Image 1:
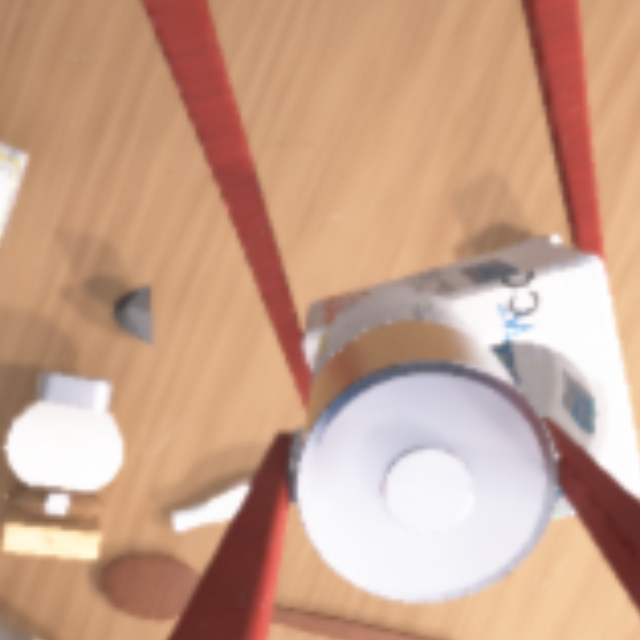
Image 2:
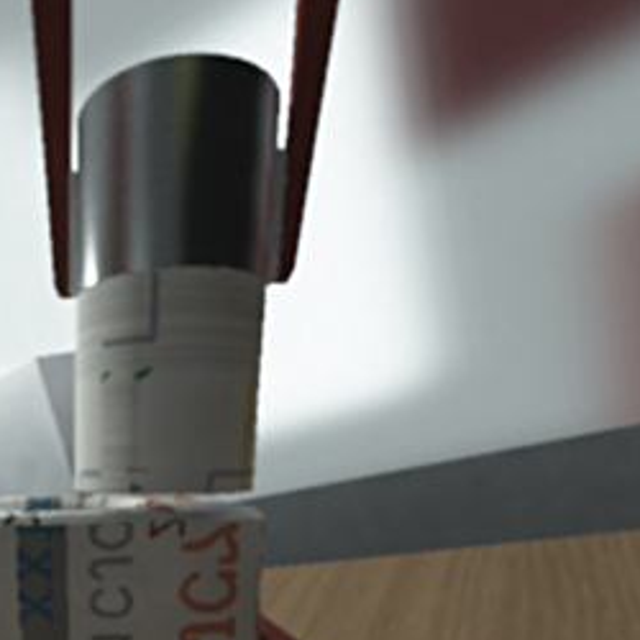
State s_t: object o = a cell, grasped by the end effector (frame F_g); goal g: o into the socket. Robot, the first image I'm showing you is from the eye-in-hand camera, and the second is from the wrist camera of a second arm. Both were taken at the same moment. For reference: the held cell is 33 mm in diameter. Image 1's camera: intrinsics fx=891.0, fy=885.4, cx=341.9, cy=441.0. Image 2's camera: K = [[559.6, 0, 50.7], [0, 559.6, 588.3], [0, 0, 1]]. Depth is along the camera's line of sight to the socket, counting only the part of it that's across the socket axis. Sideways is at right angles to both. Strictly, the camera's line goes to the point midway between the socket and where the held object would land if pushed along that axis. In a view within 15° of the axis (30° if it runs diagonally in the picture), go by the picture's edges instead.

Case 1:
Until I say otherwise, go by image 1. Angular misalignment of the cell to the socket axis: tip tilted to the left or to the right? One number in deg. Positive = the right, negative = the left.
1

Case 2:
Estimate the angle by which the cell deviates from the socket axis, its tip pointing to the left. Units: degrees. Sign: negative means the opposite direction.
-1

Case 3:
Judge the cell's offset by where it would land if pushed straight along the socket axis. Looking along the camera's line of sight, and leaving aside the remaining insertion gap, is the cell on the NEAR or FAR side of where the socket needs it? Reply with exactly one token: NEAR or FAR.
NEAR

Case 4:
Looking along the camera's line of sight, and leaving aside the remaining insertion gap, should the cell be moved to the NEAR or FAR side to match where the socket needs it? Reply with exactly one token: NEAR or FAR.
FAR
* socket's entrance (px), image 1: x=514, y=424
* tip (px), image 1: x=399, y=374
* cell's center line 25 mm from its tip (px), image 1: x=408, y=409
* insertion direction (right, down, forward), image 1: [-0.02, -0.31, 0.95]
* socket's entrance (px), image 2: x=59, y=503
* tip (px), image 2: x=161, y=490
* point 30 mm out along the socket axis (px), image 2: x=55, y=359
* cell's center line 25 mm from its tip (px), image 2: x=166, y=350
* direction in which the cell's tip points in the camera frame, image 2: [0.01, 0.97, 0.23]
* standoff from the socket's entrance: 3 mm
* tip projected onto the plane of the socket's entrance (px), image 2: x=161, y=507
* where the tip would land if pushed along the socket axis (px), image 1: x=398, y=370
